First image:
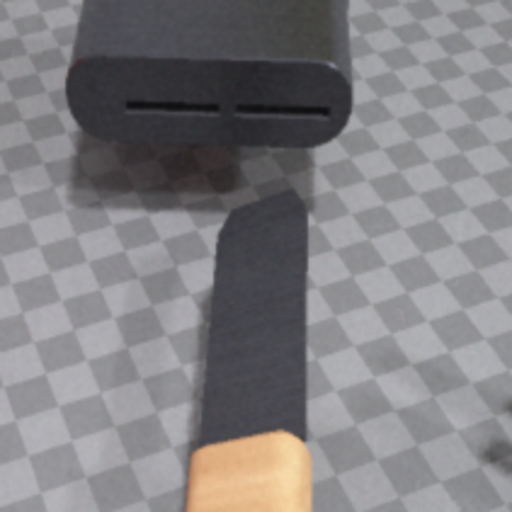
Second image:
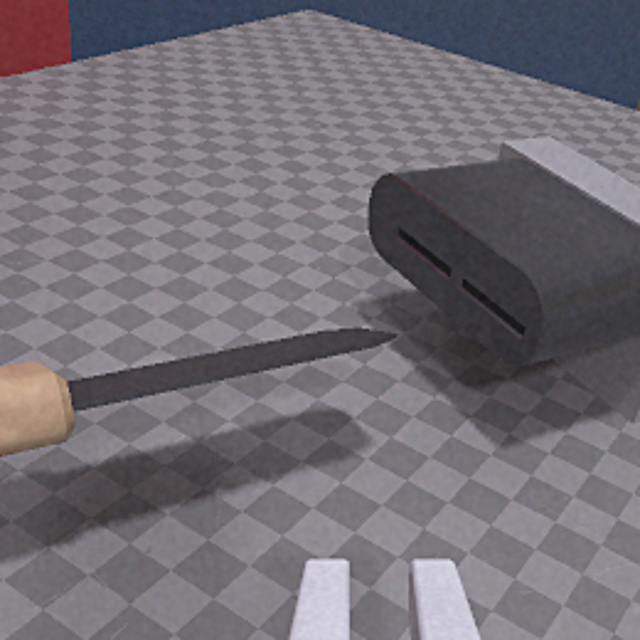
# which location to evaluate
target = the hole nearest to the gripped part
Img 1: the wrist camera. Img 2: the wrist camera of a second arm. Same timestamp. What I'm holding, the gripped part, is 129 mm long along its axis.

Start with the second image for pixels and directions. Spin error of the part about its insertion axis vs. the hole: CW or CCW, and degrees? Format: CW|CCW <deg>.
CCW 26

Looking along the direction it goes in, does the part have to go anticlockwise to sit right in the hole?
No

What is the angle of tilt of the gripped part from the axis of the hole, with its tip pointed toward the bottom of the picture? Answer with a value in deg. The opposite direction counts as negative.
1

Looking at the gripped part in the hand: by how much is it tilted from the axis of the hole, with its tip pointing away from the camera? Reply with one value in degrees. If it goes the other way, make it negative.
-1

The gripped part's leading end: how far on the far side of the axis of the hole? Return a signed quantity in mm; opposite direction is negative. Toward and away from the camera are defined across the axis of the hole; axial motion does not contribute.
6

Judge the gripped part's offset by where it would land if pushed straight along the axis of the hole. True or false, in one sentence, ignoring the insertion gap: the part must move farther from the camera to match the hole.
False, it must not move farther from the camera.
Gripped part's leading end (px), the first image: [262, 200]
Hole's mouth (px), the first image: [282, 112]
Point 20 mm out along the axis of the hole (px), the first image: [282, 163]
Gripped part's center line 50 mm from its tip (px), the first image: [254, 361]
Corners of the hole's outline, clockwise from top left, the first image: [236, 106], [329, 109], [328, 117], [236, 114]
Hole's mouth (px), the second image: [490, 306]
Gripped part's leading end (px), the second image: [378, 332]
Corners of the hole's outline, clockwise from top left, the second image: [461, 278], [523, 328], [520, 336], [459, 287]
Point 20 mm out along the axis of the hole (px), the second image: [423, 321]
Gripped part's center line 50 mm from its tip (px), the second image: [171, 374]
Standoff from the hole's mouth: 29 mm
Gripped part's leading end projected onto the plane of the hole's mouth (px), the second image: [475, 310]
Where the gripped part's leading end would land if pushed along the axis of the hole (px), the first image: [264, 124]
